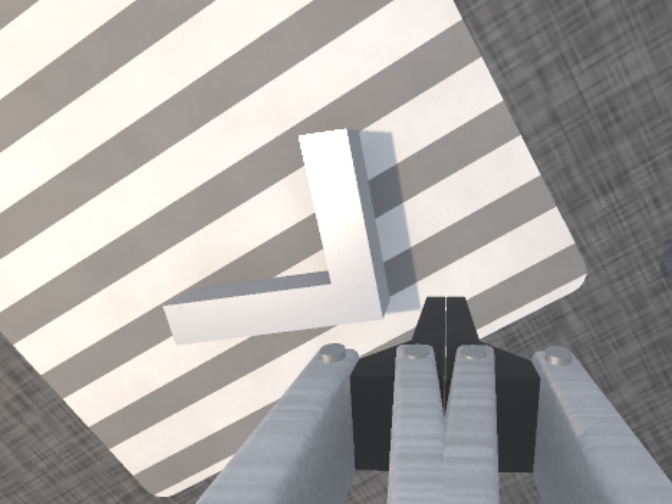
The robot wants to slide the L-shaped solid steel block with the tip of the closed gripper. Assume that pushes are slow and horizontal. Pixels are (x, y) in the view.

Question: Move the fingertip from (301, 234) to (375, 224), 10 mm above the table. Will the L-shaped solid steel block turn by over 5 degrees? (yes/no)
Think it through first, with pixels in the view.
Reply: In the view, it goes mostly right.
The center of mass is at (306, 266). Projected to the push's height, it's at (310, 263).
The push's line passes above the center of mass.
Pushing right, above the center of mass, turns it clockwise.
Answer: yes
